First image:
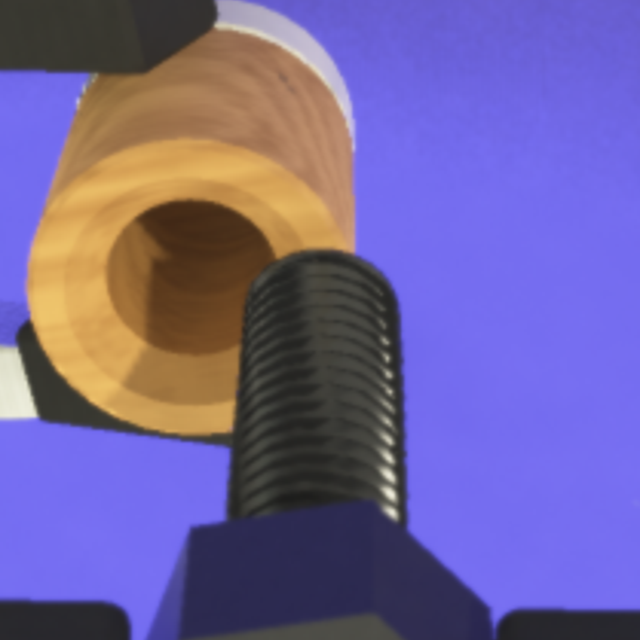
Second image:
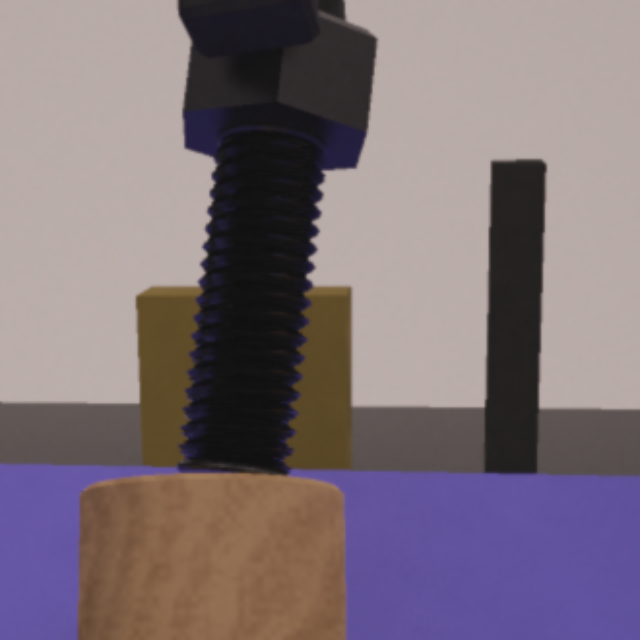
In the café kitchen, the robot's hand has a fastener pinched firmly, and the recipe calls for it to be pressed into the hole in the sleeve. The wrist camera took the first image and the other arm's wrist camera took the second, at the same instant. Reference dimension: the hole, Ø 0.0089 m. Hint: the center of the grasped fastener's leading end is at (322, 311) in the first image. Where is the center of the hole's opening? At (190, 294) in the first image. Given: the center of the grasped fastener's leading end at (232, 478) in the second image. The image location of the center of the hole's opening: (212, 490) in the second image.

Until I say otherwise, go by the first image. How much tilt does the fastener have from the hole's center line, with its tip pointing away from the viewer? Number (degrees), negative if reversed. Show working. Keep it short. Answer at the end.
If it were straight, the fastener would be seen about 26° from end-on
It's seen about 33° from end-on
Its rear end leans 33 - 26 = 7° away from the viewer, so its tip points toward the viewer
Final answer: -7
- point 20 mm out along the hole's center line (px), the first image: (159, 500)
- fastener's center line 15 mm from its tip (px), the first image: (317, 499)
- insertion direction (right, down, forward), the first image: [-0.01, -0.41, 0.91]
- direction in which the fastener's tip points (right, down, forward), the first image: [0.00, -0.51, 0.86]
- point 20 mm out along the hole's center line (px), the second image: (212, 184)
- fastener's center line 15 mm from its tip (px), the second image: (258, 262)
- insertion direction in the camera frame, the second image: [0.00, 0.99, -0.16]
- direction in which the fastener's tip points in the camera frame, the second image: [-0.12, 0.98, -0.13]
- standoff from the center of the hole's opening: 1.7 mm
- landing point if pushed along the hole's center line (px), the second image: (232, 503)
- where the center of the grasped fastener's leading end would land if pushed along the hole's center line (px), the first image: (322, 297)
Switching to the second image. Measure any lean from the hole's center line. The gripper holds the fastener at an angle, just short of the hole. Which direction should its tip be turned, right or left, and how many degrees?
Right, 7 degrees
